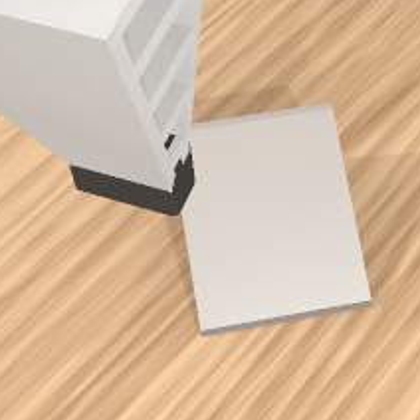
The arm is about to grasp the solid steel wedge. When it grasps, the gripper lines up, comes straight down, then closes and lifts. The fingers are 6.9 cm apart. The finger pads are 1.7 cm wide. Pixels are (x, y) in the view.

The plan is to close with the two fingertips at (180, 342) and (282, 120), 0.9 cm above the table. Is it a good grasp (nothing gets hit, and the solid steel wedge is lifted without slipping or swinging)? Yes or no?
No
